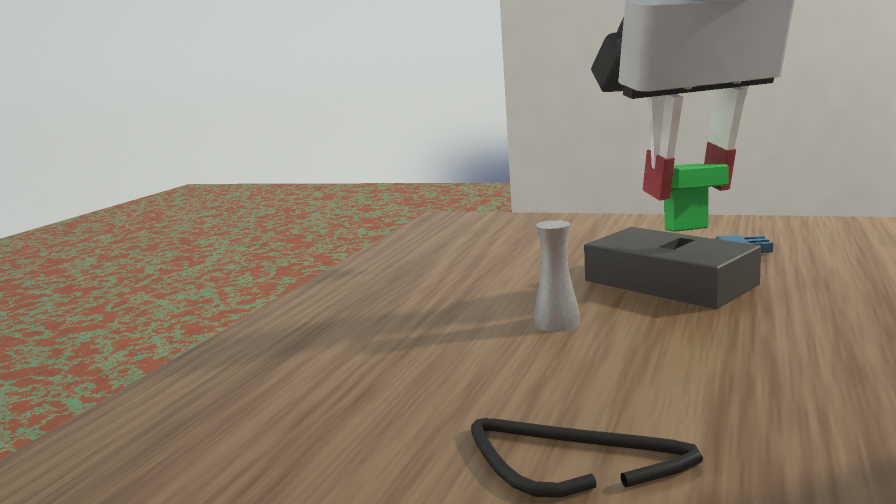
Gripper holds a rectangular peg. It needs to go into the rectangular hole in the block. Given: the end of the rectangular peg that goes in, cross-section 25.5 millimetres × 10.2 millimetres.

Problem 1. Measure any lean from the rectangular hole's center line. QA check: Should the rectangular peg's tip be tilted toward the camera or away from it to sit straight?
The tip should be tilted 7° away from the camera.
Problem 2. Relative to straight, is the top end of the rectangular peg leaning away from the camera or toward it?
It leans 7 degrees away from the camera.
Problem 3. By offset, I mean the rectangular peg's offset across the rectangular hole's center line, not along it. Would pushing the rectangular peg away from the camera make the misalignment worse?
No
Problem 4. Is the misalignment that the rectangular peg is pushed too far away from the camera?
No
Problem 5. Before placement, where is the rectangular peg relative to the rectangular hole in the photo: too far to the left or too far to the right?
It's too far to the right.
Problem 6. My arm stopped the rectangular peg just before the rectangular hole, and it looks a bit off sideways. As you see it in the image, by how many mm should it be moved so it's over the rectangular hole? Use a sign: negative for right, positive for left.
+5.8 mm
